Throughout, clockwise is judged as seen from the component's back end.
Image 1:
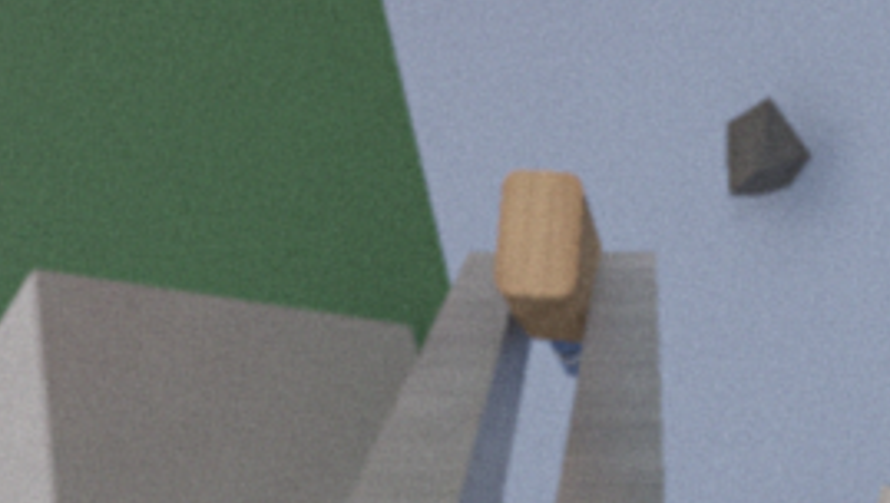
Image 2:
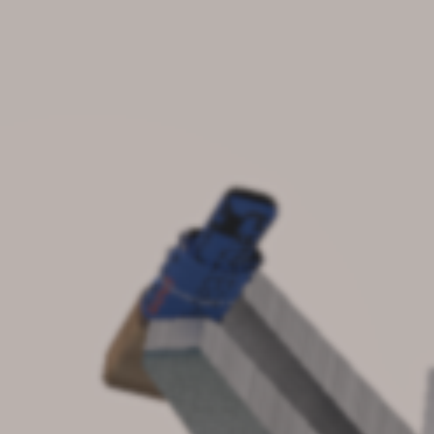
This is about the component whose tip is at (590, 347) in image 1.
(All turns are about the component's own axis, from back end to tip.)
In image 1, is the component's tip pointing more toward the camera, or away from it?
Away
